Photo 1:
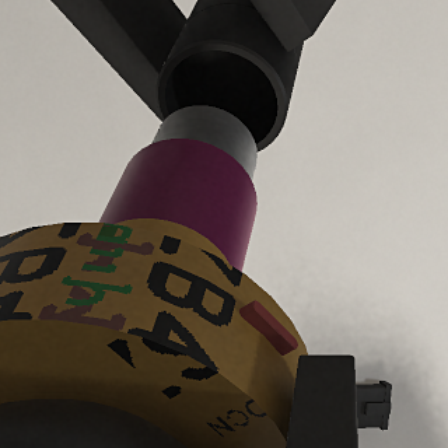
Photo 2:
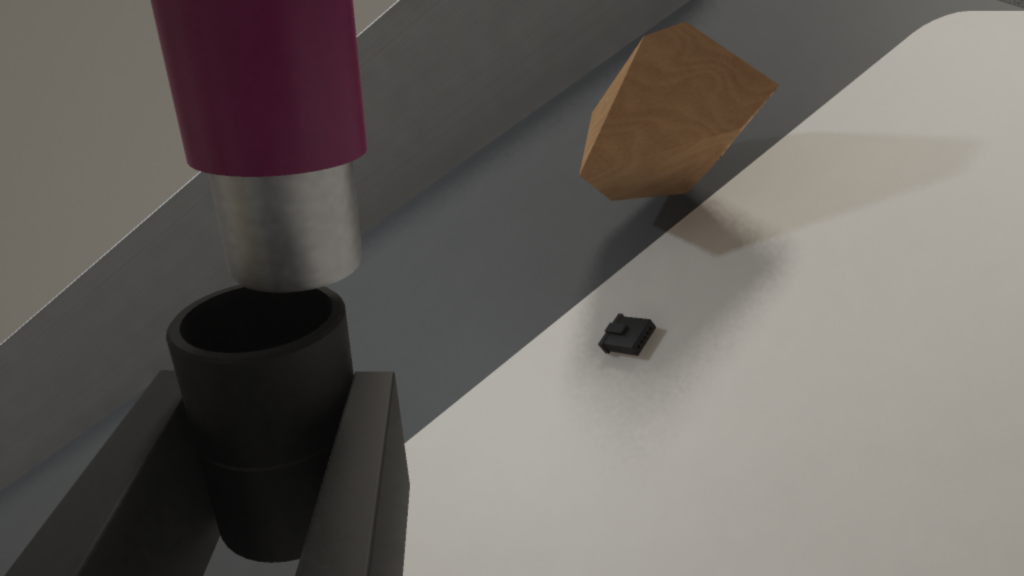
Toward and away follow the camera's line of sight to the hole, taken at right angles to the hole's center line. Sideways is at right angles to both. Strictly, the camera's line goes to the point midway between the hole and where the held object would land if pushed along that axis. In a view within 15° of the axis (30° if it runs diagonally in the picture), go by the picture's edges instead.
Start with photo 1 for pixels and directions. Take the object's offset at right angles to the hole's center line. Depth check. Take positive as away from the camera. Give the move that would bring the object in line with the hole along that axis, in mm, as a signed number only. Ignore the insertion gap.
-5.3

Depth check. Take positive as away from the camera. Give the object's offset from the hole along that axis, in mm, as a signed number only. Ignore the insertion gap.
+5.3
